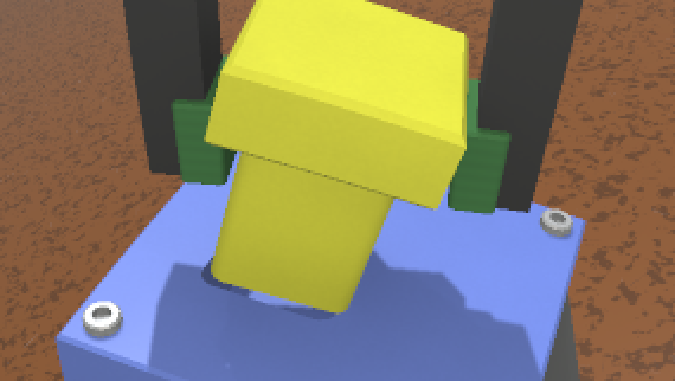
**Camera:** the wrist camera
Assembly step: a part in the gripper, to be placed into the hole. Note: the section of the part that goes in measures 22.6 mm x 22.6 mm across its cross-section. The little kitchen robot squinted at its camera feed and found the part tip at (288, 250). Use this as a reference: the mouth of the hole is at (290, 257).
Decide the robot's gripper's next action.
Swing the part's back end 10° left, pivoting on its leading end. Roll it 14° clockwise, as seen from its back end. Move the part 0.8 mm away from the camera. Then guide it straight in.
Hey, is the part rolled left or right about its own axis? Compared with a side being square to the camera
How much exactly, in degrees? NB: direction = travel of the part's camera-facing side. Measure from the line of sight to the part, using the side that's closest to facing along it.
right, 3°
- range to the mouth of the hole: 14.7 cm
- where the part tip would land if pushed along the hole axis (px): (288, 260)
